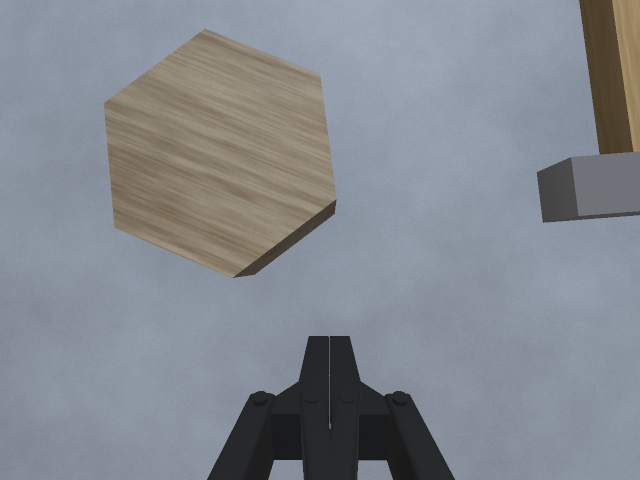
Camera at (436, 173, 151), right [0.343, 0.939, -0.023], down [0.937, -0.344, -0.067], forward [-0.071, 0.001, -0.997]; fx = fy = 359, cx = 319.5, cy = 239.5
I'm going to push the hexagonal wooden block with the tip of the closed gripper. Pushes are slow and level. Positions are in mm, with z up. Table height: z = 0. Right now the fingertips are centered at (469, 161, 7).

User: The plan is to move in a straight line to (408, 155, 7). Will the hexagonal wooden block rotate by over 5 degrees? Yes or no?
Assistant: No
